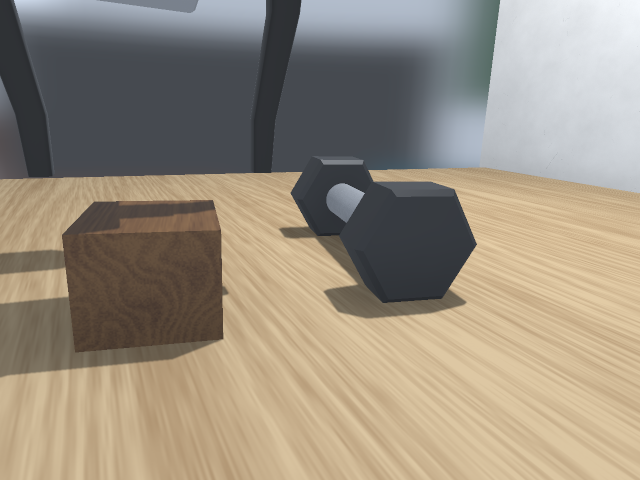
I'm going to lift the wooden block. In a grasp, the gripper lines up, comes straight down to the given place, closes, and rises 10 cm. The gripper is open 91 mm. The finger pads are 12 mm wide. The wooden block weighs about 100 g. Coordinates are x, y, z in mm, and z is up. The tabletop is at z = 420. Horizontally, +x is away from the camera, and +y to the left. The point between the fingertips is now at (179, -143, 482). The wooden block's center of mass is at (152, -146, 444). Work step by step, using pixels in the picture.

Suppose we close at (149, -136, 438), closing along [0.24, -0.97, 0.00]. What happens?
Open fingertips: (14, 283) and (232, 273)
Their height above the table: 18 mm
Way in: clear.
The fingers overlap it by 29 mm from their tips.
Width at the pads: 56 mm
Once gripped, the pads press on it head-on.
Weight: about 100 g
Center of mass: (153, 265), 1 mm horizontally from the middle of where it's gripped
The pads can hold that.
Answer: It's held firmly, and lifts cleanly.
